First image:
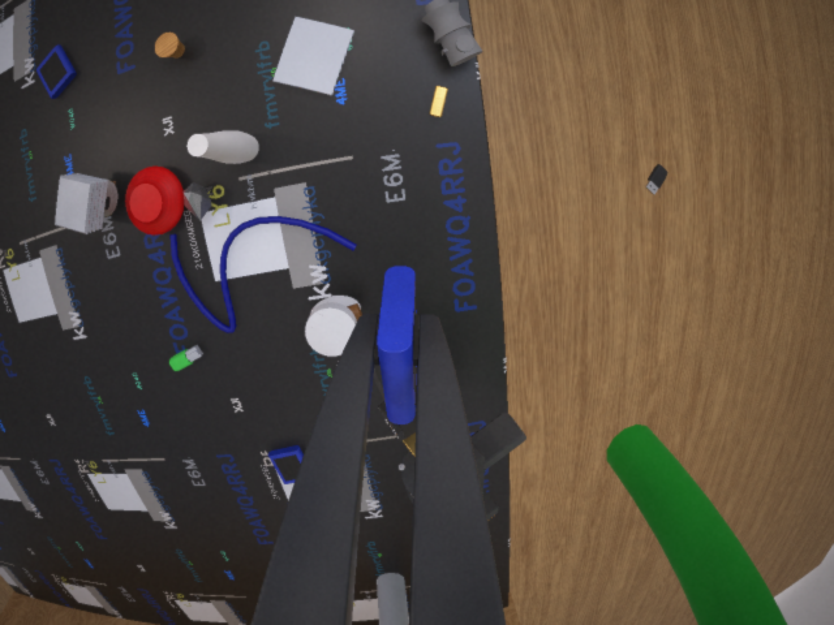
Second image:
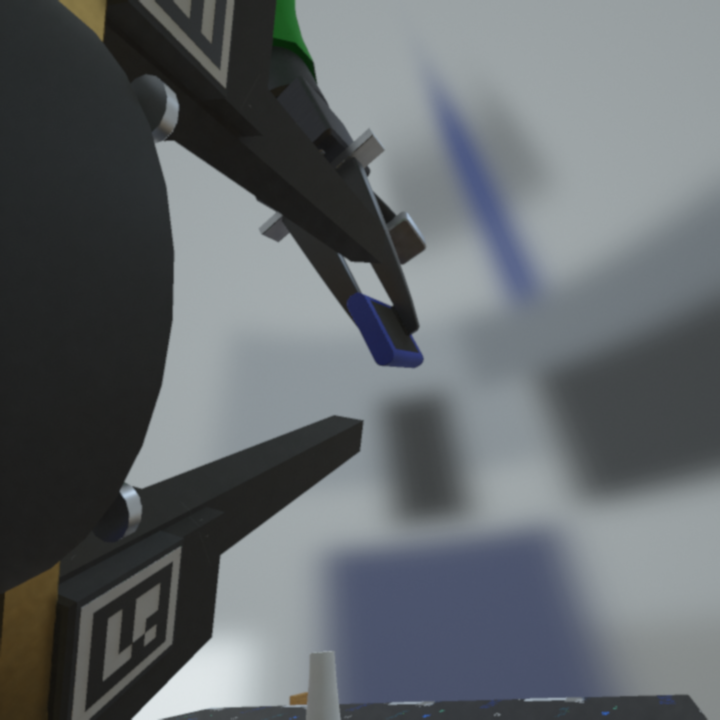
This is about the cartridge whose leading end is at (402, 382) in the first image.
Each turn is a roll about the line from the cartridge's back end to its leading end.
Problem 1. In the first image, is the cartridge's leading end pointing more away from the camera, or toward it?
Away
